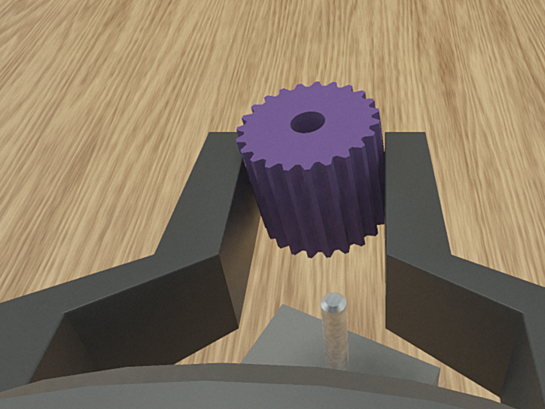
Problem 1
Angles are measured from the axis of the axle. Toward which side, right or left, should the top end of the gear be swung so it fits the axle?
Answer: right
